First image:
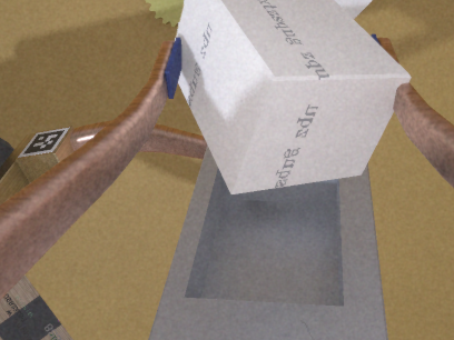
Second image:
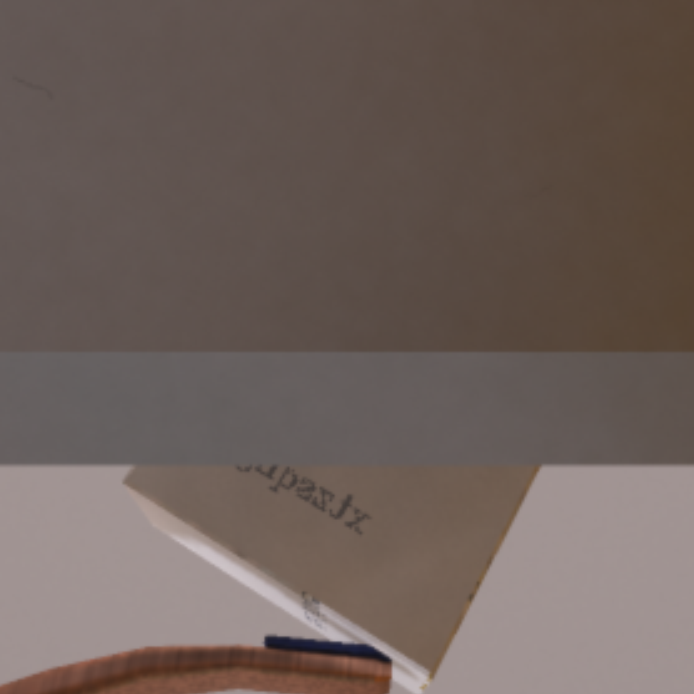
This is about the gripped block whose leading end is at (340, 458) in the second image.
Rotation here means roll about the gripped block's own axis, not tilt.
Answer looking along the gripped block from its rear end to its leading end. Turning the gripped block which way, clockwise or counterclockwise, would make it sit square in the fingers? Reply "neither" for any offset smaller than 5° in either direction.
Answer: clockwise
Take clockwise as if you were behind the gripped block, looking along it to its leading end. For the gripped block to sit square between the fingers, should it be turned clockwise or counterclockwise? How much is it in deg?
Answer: 26° clockwise
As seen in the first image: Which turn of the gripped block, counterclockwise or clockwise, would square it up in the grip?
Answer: clockwise
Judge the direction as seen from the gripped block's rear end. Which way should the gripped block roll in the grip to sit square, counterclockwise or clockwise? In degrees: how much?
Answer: 26° clockwise
